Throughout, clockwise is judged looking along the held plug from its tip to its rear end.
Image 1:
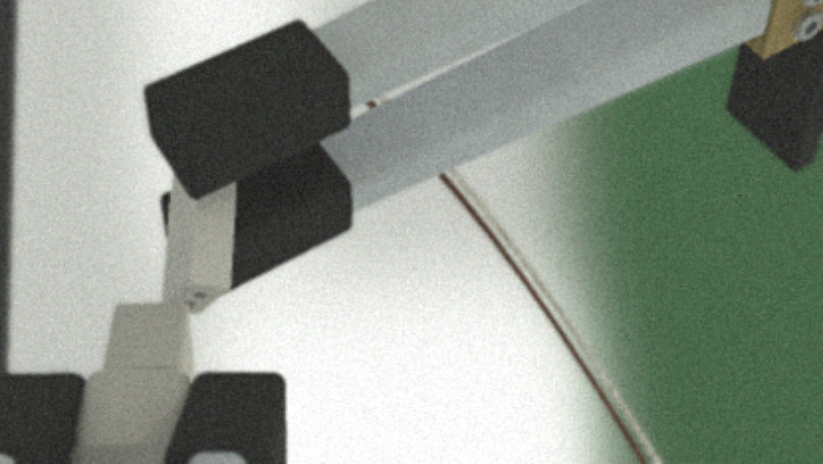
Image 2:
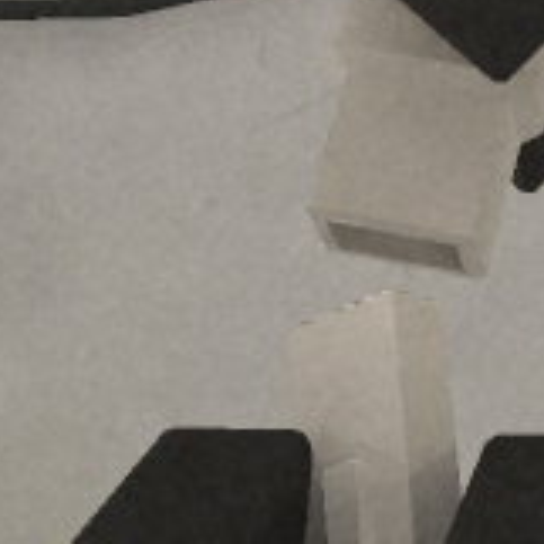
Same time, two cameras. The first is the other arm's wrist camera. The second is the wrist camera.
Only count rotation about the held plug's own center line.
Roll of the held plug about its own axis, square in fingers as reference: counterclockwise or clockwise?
Clockwise
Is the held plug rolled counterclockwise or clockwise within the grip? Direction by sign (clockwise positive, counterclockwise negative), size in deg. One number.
+31.4
